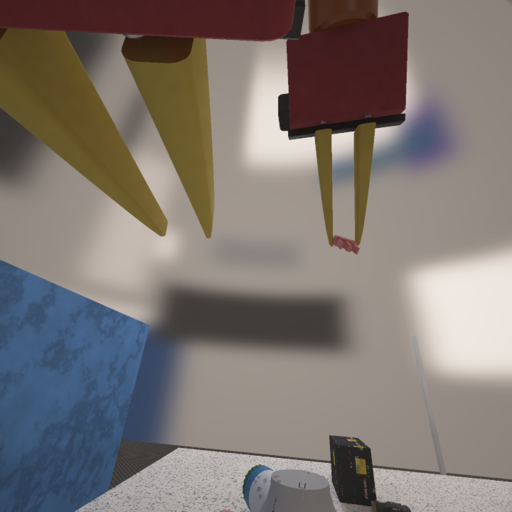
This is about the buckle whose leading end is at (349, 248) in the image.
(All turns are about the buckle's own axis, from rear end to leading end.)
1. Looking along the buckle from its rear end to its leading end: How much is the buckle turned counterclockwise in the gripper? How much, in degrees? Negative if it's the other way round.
21
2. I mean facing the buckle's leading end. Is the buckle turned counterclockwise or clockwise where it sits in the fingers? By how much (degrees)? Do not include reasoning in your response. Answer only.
21° clockwise
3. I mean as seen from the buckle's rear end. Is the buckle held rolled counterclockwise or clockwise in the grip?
counterclockwise
